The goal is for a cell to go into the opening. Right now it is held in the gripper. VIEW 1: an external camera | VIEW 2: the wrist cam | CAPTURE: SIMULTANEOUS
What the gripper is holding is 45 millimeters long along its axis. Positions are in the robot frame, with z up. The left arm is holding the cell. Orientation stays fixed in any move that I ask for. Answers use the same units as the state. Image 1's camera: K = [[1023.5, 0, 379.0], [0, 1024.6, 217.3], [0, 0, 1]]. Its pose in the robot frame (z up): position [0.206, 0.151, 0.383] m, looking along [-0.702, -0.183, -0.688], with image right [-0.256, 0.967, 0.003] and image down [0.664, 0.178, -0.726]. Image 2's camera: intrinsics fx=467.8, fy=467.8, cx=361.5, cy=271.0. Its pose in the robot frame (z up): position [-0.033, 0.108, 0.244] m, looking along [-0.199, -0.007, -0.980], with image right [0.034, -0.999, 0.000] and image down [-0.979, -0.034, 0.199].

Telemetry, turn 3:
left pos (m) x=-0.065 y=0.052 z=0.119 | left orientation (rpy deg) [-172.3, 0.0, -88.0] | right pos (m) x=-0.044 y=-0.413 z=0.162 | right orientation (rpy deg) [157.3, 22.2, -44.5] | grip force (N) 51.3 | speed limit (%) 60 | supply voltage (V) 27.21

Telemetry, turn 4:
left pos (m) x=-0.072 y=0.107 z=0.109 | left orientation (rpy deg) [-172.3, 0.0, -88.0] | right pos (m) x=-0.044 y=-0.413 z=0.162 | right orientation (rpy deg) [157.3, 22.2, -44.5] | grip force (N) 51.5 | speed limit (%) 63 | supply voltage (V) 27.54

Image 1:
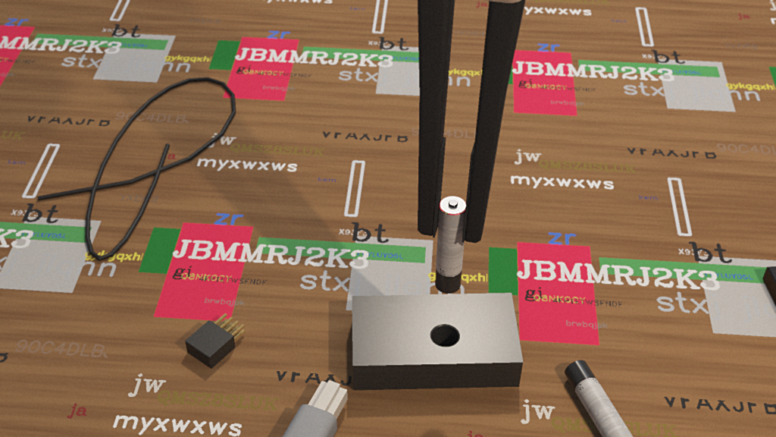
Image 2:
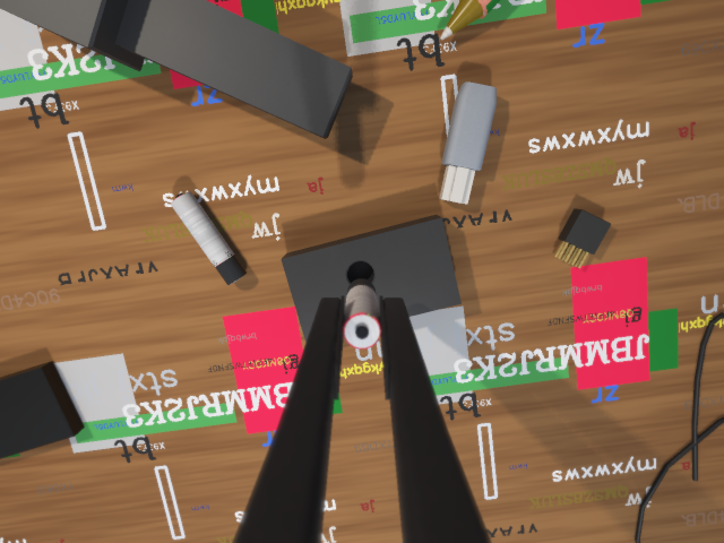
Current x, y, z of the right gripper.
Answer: x=-0.044 y=-0.413 z=0.162

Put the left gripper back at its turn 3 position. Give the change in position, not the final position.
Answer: x=0.007 y=-0.055 z=0.010

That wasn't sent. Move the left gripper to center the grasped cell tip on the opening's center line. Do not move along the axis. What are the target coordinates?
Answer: x=-0.072 y=0.107 z=0.109

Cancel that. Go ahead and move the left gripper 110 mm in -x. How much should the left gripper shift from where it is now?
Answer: x=-0.110 y=0.000 z=0.000
